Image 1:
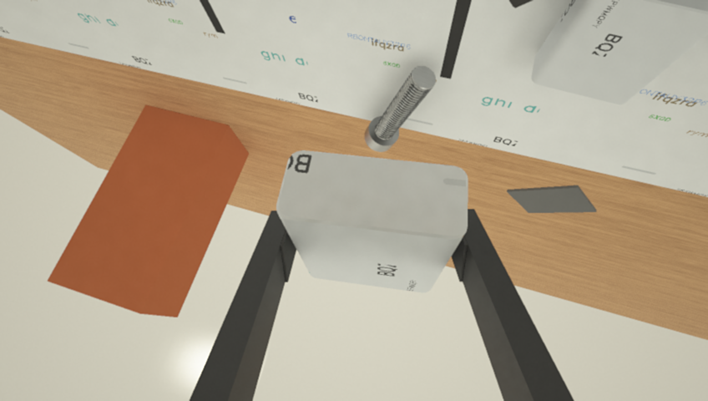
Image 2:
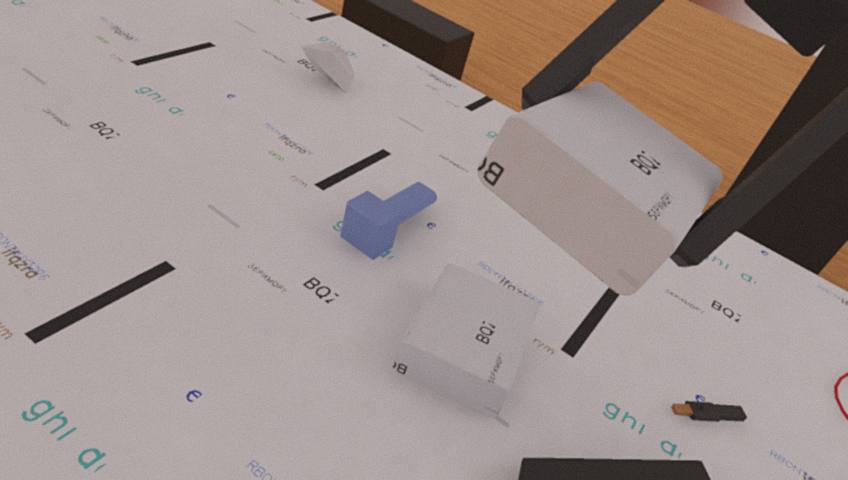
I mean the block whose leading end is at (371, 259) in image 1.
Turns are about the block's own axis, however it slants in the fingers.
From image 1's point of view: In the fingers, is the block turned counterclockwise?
No
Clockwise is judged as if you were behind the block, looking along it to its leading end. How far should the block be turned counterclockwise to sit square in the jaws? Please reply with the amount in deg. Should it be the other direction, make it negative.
+8
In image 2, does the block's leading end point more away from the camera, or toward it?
Toward
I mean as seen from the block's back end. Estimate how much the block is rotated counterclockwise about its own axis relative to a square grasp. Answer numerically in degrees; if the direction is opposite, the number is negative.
-8
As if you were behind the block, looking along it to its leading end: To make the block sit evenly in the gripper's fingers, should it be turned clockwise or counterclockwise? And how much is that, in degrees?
Counterclockwise, 8 degrees
